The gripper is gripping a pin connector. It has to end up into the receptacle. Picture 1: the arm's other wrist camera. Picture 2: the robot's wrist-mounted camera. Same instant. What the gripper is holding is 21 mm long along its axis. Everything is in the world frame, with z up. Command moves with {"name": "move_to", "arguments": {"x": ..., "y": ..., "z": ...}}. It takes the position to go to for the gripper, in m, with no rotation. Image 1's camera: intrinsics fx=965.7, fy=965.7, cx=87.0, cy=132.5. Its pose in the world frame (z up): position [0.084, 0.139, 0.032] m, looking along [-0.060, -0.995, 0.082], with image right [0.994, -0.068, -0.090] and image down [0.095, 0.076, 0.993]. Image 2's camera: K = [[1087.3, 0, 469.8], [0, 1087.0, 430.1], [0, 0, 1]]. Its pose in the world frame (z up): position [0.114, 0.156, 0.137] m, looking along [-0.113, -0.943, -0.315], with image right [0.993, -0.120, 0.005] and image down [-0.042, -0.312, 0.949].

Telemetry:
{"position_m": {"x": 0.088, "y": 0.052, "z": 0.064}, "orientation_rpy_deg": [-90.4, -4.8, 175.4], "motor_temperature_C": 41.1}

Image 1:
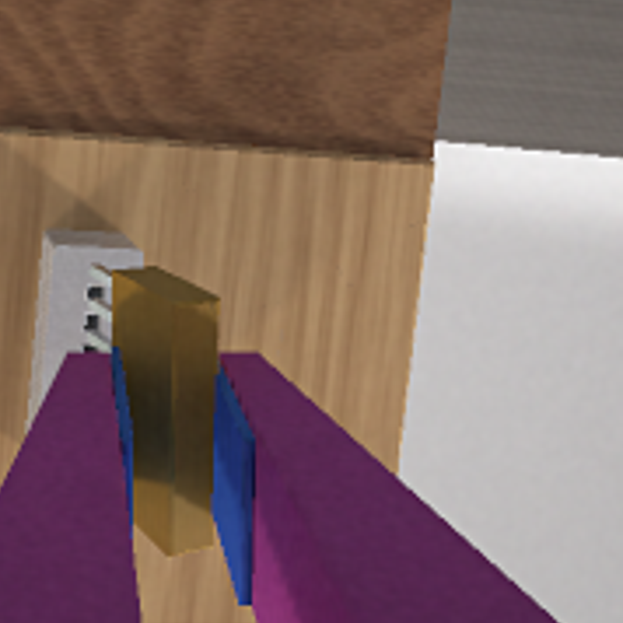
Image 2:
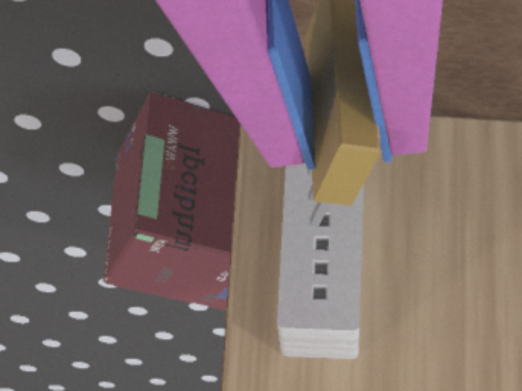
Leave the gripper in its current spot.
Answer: {"name": "move_to", "arguments": {"x": 0.088, "y": 0.052, "z": 0.064}}
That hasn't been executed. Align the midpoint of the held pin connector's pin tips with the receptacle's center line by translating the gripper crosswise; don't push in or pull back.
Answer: {"name": "move_to", "arguments": {"x": 0.089, "y": 0.052, "z": 0.069}}
